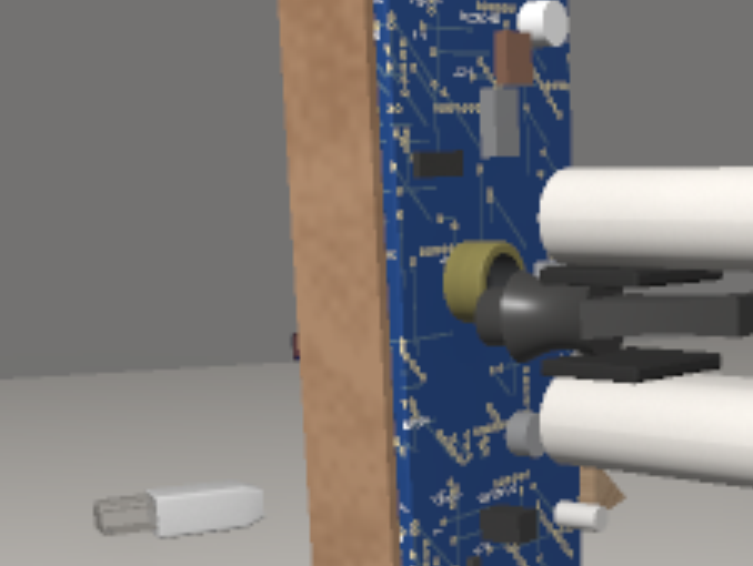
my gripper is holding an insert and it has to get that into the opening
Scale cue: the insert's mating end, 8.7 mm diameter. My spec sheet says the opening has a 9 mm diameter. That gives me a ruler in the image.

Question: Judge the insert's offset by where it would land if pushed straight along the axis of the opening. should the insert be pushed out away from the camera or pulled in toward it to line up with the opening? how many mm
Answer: pushed out away from the camera, 4.7 mm

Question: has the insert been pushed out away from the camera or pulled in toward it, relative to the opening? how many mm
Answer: pulled in toward the camera, 4.7 mm

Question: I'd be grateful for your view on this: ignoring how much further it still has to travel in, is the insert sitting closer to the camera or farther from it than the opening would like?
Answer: closer

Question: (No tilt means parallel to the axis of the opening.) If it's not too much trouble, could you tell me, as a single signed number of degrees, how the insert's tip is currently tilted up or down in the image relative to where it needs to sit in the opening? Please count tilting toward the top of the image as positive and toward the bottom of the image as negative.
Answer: -3°

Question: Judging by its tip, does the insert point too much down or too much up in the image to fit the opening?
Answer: down

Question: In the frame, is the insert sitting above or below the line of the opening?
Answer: Below

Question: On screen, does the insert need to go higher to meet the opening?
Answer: Yes

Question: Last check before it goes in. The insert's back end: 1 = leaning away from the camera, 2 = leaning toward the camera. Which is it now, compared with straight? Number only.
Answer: 1

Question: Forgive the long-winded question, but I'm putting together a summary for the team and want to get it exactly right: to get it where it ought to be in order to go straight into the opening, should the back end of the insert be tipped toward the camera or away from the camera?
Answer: Toward

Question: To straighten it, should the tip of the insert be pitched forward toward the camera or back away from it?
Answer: The tip should be pitched back away from the camera.
